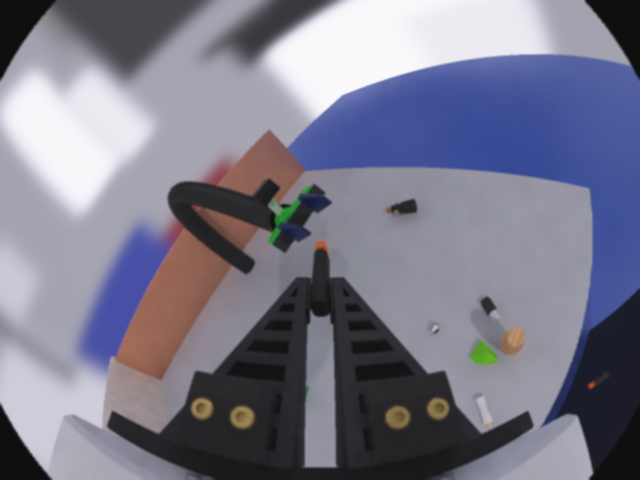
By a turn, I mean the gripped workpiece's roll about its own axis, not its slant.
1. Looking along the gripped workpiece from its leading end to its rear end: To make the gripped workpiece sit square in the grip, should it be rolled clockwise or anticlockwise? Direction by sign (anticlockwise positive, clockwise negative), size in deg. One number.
14
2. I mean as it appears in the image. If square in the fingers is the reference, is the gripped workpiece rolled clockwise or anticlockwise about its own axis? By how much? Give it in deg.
14° anticlockwise
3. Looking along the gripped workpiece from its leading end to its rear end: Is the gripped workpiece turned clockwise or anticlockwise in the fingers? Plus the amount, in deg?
14° clockwise
